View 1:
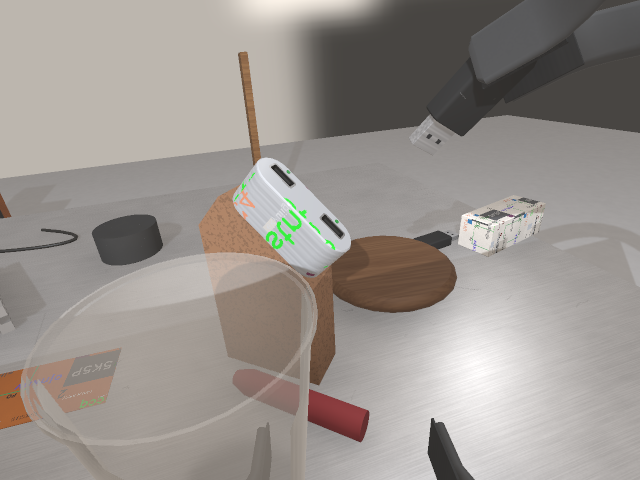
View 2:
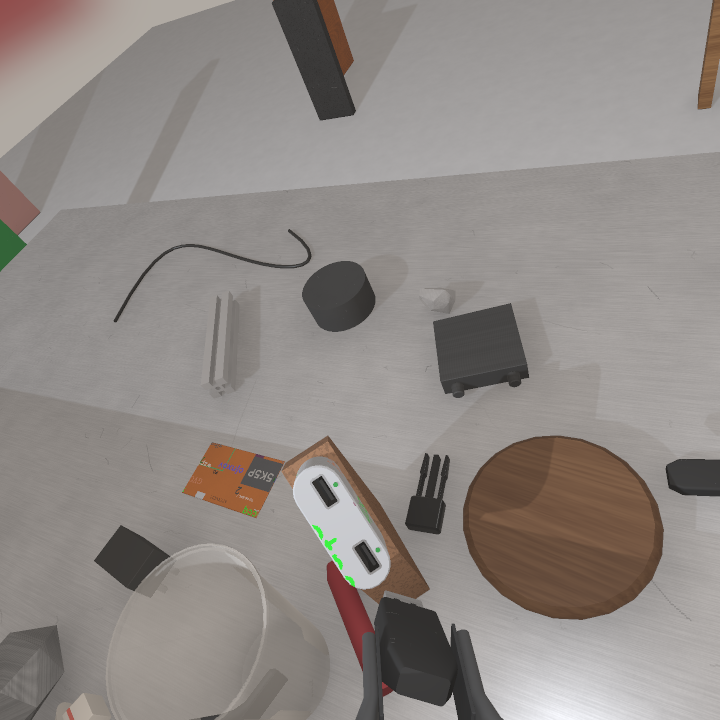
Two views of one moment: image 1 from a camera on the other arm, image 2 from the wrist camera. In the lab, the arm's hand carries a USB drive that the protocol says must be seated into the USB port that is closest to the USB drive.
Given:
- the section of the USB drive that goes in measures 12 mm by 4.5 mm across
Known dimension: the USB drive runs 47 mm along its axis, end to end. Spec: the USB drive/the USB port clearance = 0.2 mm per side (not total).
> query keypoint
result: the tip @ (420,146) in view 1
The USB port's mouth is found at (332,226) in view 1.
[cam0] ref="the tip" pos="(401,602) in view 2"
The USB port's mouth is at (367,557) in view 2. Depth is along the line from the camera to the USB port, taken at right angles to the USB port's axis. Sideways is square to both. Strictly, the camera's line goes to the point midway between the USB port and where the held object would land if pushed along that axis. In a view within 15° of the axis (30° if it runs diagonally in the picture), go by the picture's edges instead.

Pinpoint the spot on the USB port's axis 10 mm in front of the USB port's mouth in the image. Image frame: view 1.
(346,212)

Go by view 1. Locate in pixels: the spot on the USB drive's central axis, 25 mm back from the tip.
(472,92)

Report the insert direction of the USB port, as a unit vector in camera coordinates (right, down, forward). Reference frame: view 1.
[-0.58, 0.56, 0.59]

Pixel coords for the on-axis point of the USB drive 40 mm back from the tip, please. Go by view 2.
(418,669)

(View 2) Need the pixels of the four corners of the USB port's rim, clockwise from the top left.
(353,547), (363,541), (380,566), (370,573)

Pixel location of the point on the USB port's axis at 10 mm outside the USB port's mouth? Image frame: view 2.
(368,566)

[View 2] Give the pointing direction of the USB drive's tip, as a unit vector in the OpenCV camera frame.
[-0.02, 0.07, 1.00]

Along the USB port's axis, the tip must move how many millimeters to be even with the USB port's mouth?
49.1 mm

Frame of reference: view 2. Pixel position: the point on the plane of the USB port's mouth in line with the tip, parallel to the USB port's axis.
(384,548)

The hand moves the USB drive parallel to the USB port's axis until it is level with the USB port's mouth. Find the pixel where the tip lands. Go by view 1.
(340,221)

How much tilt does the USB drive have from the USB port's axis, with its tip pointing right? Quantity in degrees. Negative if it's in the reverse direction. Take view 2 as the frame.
1

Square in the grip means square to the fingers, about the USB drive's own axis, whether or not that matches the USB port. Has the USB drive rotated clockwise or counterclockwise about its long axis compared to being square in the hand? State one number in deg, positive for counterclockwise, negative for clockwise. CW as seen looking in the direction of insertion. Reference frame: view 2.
-18

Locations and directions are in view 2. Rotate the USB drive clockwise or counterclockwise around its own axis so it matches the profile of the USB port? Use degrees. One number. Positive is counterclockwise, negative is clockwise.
-41

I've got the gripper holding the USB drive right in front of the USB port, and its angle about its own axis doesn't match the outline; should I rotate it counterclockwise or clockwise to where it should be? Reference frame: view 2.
Rotate it 41° clockwise.

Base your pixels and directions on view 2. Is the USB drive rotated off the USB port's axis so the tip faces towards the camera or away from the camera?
away

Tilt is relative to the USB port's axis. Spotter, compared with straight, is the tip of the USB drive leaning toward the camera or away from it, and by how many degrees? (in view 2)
Away from the camera, 3°

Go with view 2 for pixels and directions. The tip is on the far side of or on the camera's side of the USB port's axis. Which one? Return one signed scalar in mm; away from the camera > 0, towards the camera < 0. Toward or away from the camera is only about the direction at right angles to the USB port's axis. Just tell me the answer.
-1.4

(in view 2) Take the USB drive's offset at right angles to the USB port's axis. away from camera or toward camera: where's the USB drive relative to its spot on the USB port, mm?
toward camera, 1.4 mm

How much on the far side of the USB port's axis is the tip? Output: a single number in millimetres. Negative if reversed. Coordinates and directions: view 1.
7.9
